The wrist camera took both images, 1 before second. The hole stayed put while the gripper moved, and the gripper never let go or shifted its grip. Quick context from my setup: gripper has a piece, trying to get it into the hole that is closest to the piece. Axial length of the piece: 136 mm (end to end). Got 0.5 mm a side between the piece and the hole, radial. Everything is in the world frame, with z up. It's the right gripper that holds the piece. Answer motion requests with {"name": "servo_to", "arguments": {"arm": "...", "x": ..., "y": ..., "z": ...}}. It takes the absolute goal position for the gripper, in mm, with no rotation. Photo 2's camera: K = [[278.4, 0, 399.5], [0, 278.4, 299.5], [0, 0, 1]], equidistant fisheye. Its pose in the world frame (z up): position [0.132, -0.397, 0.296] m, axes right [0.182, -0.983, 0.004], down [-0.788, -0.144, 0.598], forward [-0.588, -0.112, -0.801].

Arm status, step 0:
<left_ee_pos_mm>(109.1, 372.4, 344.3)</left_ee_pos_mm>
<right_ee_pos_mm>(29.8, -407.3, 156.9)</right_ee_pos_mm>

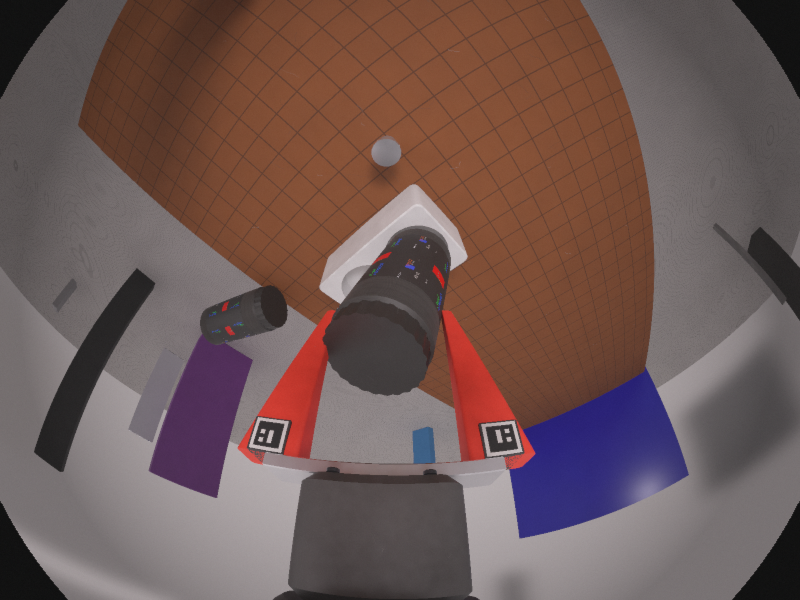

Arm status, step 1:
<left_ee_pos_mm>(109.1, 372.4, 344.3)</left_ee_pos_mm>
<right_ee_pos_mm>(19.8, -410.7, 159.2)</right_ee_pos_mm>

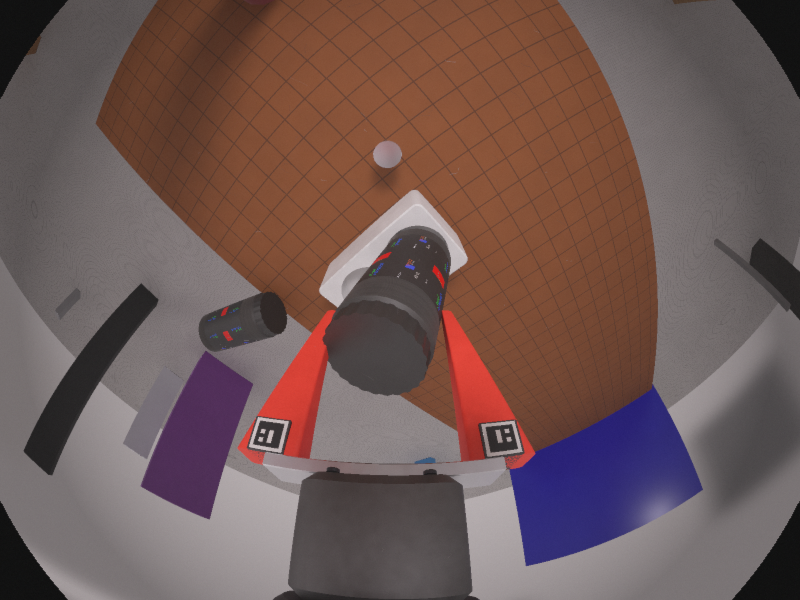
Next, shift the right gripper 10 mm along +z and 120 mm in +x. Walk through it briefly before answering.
Now at (19.8, -410.7, 159.2)
Move by (120.0, 0.0, 10.0)
x: 19.8 + 120.0 = 139.8
y: -410.7 + 0.0 = -410.7
z: 159.2 + 10.0 = 169.2
=> {"name": "servo_to", "arguments": {"arm": "right", "x": 139.8, "y": -410.7, "z": 169.2}}
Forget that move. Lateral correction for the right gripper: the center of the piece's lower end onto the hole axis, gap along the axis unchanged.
{"name": "servo_to", "arguments": {"arm": "right", "x": 17.3, "y": -411.2, "z": 159.2}}
